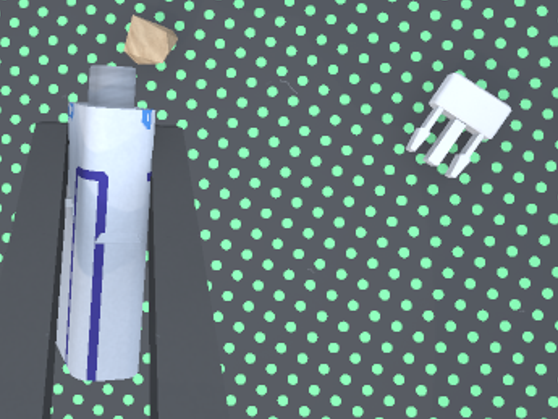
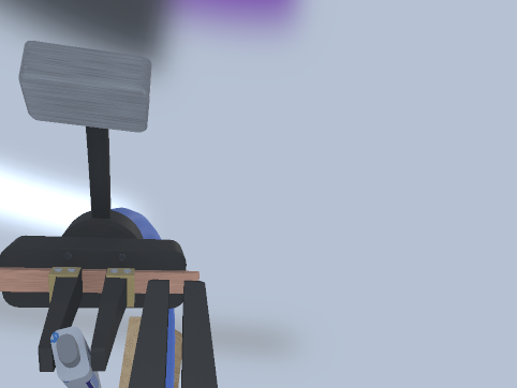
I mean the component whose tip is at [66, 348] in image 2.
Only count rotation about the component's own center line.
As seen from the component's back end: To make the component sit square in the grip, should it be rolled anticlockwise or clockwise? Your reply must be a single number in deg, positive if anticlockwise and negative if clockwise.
15

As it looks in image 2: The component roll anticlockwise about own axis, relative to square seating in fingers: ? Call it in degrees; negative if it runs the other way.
15
